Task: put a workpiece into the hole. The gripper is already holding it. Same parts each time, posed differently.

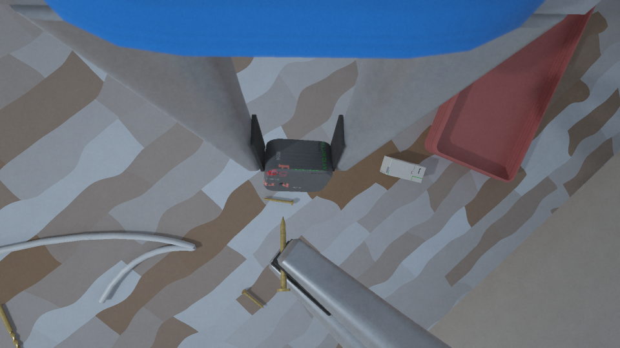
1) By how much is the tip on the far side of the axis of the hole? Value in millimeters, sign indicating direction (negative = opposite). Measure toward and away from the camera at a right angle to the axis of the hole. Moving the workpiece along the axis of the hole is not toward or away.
0
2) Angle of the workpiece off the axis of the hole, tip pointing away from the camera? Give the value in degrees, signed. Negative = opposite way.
0
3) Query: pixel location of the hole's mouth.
[283, 184]
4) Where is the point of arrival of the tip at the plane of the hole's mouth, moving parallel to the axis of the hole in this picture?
[282, 184]
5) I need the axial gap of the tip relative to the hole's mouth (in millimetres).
16

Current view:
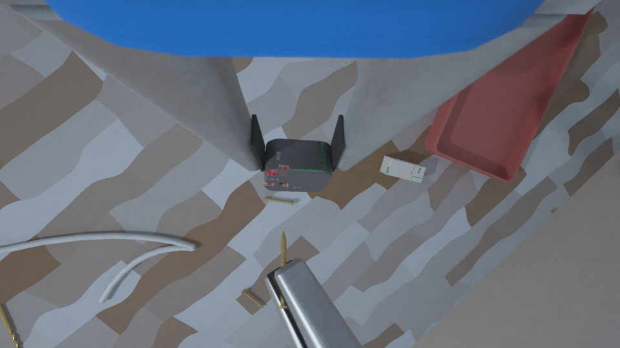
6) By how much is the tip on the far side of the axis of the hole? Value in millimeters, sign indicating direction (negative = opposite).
0
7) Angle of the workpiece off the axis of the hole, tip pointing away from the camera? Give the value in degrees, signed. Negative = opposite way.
0
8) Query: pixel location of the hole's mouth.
[283, 184]
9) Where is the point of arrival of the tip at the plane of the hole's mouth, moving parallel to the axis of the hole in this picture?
[283, 184]
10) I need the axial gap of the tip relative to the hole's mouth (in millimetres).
23

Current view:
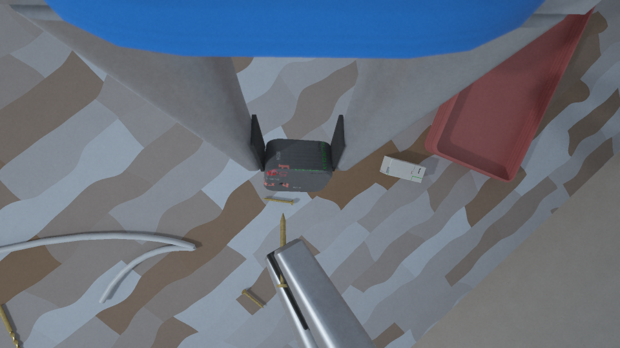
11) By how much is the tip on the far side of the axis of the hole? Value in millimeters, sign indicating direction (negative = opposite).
0
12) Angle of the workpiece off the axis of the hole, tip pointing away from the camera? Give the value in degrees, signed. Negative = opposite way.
0
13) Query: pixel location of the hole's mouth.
[283, 184]
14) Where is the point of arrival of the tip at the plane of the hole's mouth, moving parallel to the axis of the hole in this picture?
[282, 184]
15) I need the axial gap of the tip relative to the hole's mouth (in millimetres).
14

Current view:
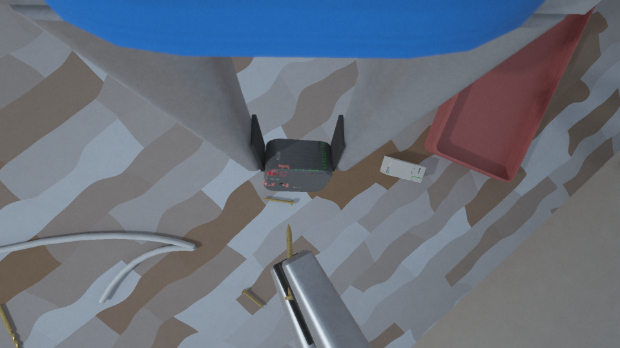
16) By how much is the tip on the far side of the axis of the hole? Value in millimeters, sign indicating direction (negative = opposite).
+1
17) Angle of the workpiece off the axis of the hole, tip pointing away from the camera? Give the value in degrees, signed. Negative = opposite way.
+4
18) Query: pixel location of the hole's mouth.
[283, 184]
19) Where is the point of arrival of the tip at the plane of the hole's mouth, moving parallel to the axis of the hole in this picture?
[288, 184]
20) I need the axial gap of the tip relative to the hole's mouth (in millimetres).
19

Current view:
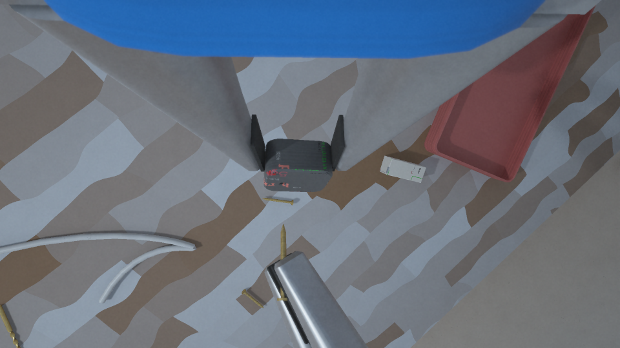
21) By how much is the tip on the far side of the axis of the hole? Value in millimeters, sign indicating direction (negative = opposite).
0
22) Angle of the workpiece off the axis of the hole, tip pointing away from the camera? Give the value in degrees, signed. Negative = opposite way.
0
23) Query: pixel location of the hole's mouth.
[283, 184]
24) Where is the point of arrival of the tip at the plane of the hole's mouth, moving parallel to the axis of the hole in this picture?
[283, 184]
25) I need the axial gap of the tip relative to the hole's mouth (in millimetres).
20

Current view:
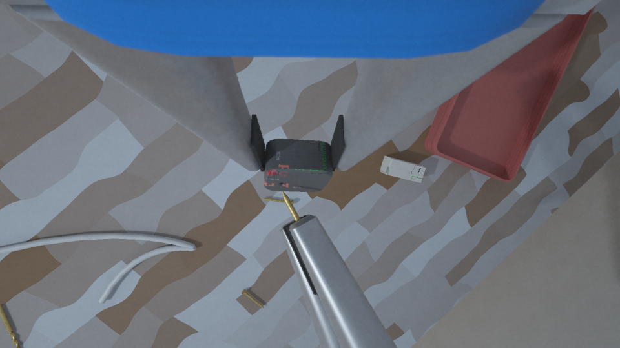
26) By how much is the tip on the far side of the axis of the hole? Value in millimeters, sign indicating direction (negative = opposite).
-1
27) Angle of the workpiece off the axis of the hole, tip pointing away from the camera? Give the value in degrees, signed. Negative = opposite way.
-22
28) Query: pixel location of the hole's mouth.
[283, 184]
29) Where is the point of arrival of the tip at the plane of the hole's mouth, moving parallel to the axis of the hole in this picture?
[282, 183]
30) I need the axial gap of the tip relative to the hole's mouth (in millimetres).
4

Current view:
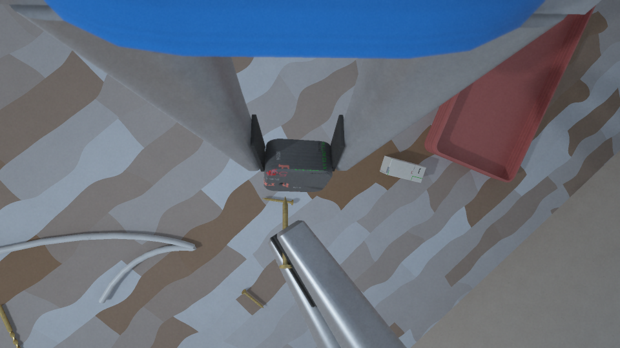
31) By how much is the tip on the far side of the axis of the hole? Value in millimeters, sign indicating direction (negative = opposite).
-1
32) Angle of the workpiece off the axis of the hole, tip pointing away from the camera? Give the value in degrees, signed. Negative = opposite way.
0
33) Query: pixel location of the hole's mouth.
[283, 184]
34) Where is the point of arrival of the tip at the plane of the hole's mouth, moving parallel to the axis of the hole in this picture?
[285, 183]
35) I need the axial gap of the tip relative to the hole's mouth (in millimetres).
7

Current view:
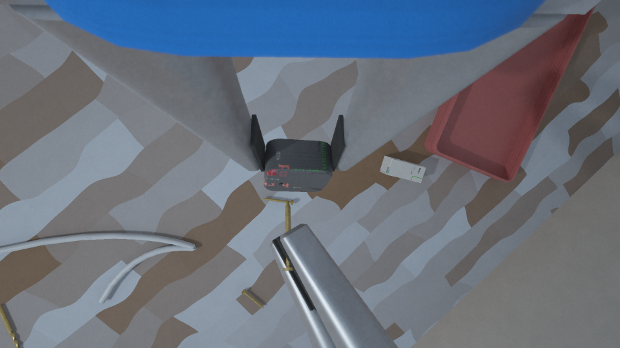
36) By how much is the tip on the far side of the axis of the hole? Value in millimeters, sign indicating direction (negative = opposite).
+1
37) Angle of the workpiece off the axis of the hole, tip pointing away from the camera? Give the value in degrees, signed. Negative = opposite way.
-3
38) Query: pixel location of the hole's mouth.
[283, 184]
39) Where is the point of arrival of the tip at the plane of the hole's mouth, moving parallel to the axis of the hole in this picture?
[287, 184]
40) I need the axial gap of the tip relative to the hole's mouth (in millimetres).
7
